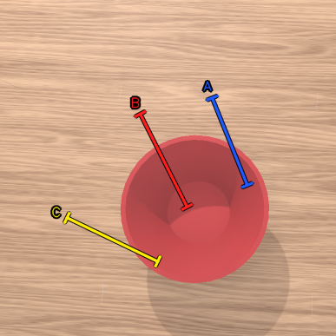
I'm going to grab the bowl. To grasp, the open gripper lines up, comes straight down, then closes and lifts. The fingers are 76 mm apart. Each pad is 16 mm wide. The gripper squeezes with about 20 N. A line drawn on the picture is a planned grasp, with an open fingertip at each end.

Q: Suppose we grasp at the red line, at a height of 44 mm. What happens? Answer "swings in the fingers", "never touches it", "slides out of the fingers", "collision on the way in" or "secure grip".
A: never touches it
